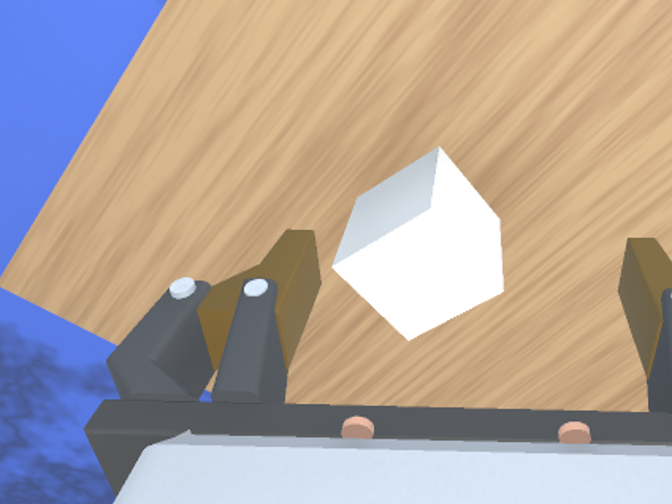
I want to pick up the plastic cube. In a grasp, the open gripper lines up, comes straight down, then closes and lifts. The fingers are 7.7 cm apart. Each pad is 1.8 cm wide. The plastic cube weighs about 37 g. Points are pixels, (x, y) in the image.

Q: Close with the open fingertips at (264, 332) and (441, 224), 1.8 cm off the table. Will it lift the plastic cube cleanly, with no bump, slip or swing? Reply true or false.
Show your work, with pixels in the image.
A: Way in: a finger hits the plastic cube at (418, 239).
Answer: false
